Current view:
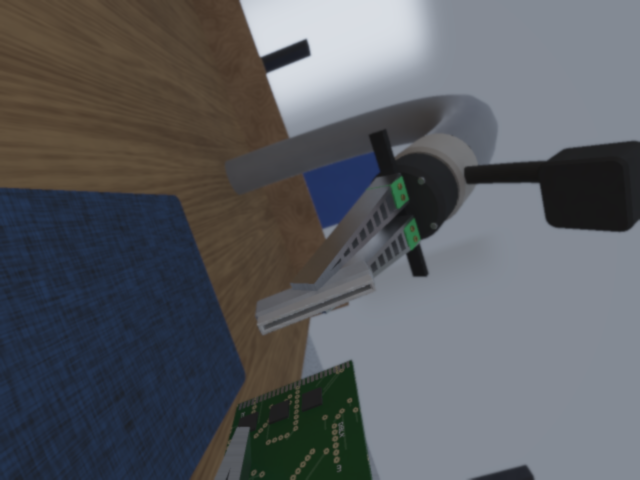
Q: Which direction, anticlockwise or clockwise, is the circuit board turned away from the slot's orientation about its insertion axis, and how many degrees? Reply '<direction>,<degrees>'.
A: anticlockwise,4.5
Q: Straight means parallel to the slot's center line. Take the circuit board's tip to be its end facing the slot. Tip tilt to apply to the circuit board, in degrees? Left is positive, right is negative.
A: +5.0°
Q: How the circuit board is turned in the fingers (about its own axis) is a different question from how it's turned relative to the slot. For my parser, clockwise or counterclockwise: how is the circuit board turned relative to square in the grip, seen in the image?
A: counterclockwise
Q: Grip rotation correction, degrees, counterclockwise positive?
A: -26.6°
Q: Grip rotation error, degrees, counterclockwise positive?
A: +26.6°
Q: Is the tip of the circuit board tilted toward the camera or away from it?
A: toward
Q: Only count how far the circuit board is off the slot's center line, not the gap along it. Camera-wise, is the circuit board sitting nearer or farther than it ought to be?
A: farther
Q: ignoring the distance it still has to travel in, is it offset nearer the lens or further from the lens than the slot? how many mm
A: further from the lens, 21 mm
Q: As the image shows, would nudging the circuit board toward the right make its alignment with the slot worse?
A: No
